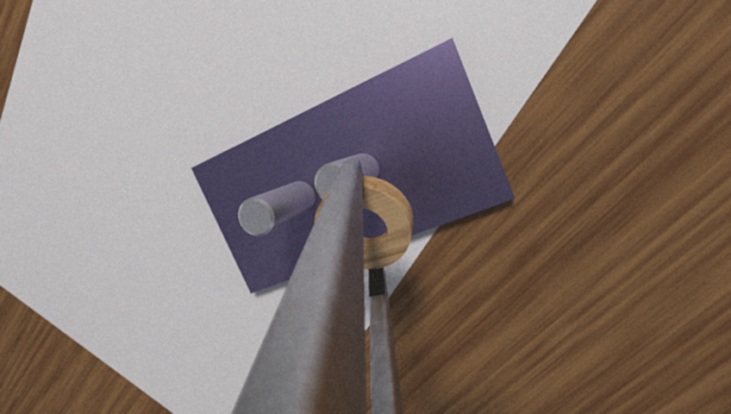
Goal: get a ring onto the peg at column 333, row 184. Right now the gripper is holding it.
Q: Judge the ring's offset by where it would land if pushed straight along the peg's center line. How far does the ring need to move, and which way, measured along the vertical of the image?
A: 10 mm toward the top
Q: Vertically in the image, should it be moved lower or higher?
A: Higher
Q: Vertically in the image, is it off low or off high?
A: Low
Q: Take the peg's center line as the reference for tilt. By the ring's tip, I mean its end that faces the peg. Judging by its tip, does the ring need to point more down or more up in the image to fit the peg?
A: down
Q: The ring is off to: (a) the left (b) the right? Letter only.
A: b
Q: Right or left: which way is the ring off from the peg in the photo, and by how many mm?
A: Right, 14 mm
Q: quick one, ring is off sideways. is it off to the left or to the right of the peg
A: to the right
